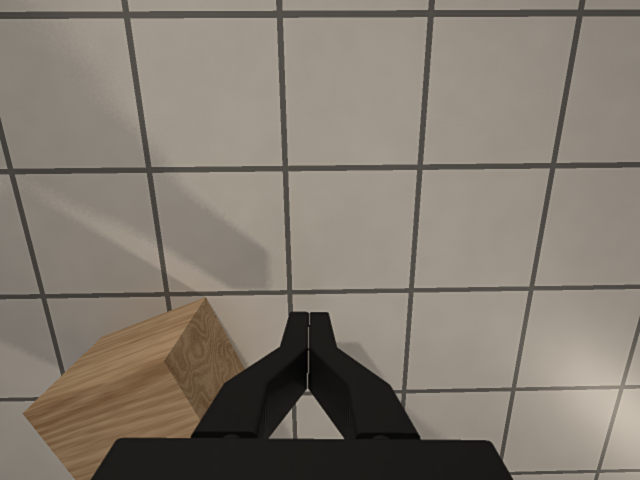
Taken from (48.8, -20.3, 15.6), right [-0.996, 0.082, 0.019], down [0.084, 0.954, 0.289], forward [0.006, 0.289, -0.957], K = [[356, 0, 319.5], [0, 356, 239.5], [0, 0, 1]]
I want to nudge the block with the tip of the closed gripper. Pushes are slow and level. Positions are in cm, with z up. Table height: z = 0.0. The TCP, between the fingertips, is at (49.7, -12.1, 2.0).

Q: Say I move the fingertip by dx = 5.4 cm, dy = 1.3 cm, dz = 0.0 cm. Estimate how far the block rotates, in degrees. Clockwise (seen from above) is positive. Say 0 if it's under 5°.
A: 0

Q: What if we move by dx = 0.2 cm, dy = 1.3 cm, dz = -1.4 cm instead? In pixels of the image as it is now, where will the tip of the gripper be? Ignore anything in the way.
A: (308, 339)

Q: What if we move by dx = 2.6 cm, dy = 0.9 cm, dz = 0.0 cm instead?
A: (252, 355)

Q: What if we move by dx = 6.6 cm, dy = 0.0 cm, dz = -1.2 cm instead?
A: (167, 329)

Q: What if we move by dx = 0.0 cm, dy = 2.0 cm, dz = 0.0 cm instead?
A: (312, 371)
